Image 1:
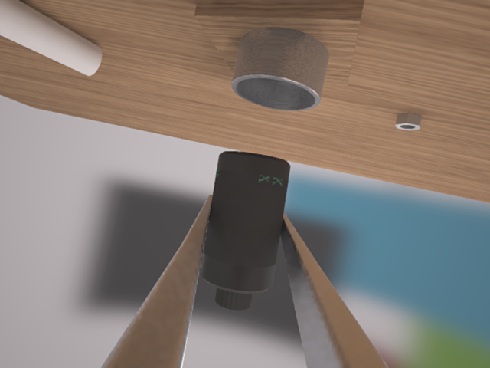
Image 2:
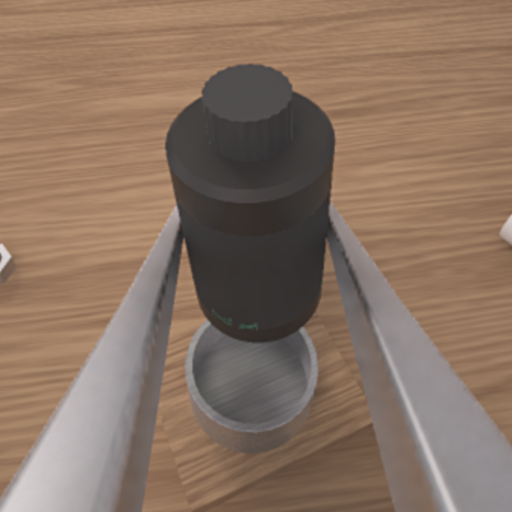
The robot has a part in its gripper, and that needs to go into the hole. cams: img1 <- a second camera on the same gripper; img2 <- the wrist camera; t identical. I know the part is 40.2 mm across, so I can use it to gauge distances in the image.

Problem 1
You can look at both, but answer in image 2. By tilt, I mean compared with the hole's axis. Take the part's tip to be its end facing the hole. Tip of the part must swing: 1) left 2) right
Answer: 1
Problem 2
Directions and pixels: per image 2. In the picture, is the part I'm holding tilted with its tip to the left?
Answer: No
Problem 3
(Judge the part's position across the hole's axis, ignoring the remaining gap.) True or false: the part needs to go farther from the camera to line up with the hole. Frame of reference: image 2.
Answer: False
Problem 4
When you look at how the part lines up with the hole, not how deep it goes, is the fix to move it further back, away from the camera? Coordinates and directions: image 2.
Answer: No
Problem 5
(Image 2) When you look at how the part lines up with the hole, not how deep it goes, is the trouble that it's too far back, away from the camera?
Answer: Yes
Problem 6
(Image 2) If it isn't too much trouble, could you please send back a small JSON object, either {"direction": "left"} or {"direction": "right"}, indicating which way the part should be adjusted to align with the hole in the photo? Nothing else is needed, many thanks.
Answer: {"direction": "left"}
